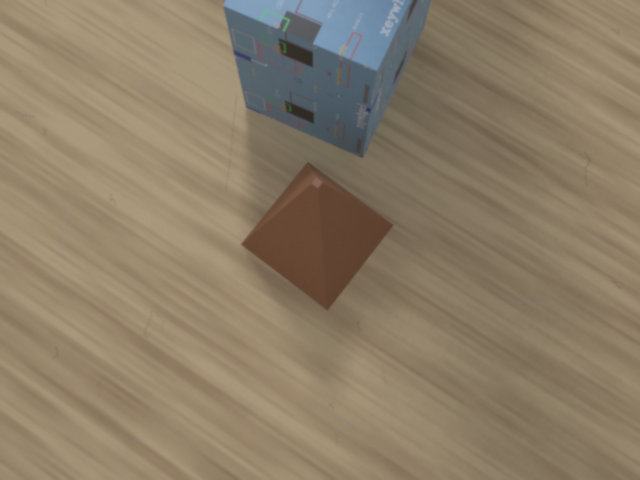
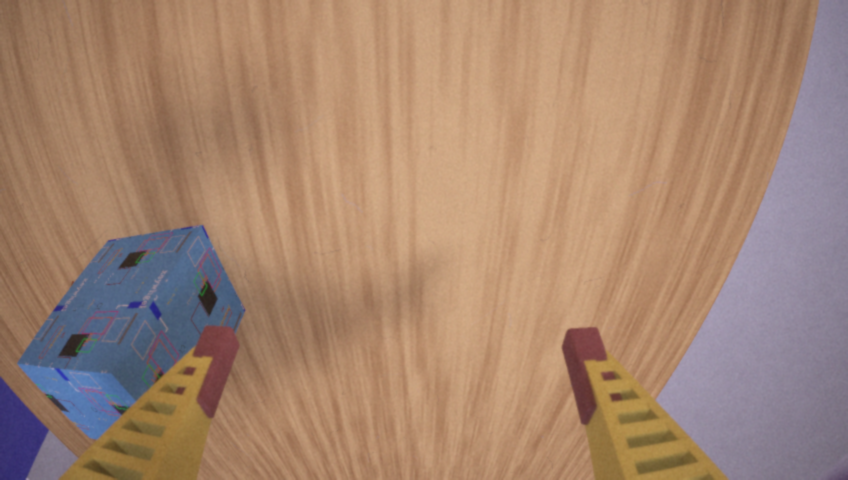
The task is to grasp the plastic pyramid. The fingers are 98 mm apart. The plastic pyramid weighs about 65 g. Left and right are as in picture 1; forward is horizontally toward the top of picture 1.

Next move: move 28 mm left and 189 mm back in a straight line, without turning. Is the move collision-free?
No
